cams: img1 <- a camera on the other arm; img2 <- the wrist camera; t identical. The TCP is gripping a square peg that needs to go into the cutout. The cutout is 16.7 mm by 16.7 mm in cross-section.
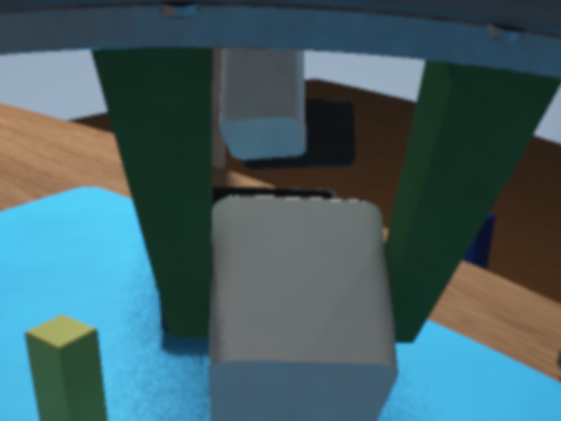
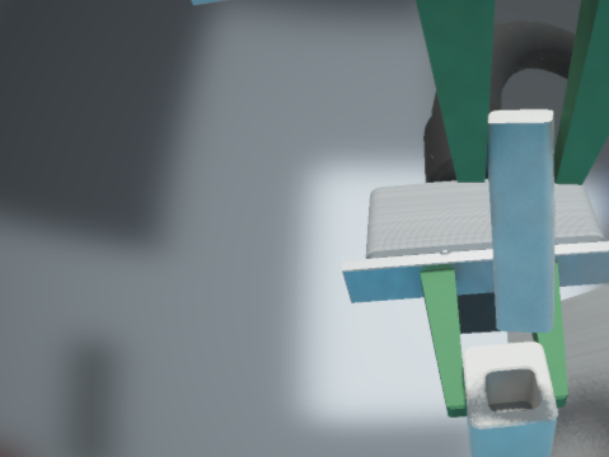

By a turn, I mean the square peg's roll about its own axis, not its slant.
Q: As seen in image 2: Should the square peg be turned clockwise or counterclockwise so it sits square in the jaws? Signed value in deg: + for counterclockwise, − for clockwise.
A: 10

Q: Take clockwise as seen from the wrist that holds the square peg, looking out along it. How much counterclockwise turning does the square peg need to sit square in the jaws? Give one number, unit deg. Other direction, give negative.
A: 10
